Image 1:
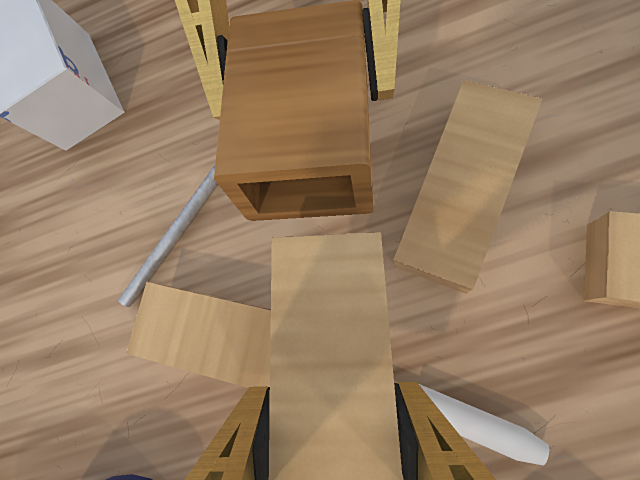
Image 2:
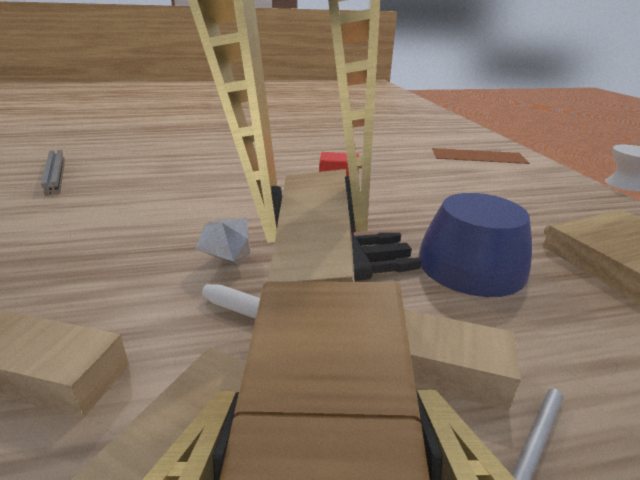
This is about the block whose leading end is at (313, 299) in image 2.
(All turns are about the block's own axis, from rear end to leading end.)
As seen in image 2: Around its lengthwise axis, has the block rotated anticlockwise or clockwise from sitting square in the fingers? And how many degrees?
2° clockwise

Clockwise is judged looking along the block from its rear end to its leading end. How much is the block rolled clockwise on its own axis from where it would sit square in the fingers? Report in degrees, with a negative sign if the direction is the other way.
-2

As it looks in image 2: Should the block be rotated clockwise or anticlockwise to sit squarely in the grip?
Anticlockwise
